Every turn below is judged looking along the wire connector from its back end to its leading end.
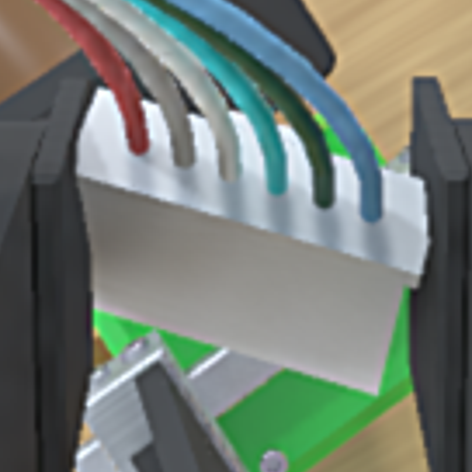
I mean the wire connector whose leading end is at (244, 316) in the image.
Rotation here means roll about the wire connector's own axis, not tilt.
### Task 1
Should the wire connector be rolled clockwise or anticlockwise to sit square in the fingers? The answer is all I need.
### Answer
anticlockwise
